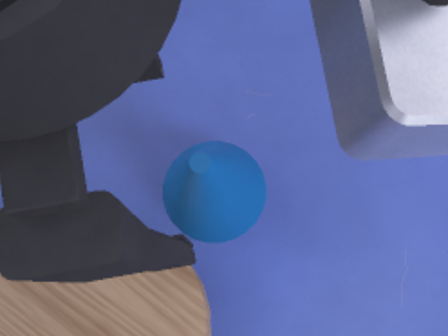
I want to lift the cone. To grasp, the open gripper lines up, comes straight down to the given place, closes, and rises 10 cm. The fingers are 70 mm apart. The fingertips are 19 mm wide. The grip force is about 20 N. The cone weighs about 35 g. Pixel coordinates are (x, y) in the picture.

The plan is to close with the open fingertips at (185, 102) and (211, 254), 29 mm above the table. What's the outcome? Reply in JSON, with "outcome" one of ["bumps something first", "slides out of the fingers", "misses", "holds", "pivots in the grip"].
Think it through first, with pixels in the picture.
Way in: clear.
The fingers overlap it by 18 mm from their tips.
Width at the pads: 24 mm
Once gripped, the pads press on it about 25° from head-on.
Weight: about 35 g
Center of mass: (210, 184), 3 mm horizontally from the middle of where it's gripped
The pads can hold that.
Answer: {"outcome": "holds"}
